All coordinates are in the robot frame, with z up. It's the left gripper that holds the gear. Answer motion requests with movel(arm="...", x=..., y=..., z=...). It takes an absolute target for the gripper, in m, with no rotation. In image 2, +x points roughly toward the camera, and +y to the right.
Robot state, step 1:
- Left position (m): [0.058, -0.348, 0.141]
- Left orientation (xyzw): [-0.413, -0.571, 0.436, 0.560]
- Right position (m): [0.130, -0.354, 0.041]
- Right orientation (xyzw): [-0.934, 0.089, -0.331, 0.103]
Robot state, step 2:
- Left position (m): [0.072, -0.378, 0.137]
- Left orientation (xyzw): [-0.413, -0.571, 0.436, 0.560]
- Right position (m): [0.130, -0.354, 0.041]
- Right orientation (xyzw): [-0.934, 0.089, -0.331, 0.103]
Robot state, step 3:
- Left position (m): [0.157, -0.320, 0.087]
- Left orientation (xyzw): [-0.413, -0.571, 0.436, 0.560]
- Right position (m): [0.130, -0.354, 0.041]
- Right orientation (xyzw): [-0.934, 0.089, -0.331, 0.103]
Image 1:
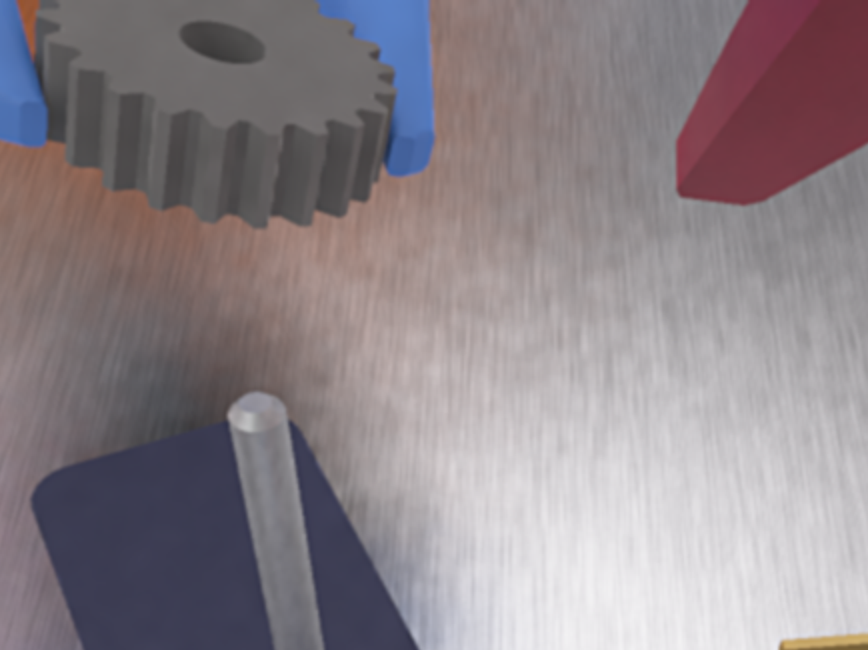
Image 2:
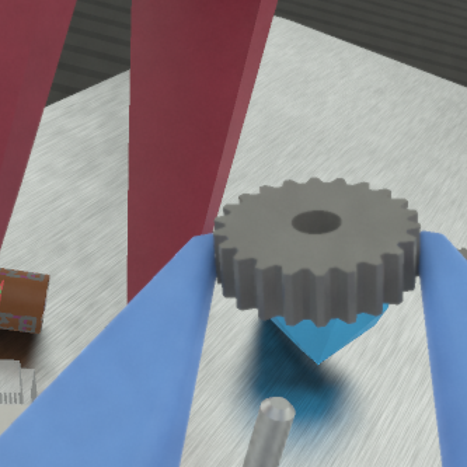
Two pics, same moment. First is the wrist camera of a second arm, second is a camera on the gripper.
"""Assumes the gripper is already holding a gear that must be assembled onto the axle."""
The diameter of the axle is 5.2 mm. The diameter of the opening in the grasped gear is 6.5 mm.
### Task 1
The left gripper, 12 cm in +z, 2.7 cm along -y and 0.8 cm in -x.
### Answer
movel(arm="left", x=0.149, y=-0.347, z=0.207)
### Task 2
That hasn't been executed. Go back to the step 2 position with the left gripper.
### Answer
movel(arm="left", x=0.072, y=-0.378, z=0.137)
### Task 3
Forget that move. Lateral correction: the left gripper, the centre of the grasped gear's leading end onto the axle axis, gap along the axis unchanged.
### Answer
movel(arm="left", x=0.155, y=-0.319, z=0.087)
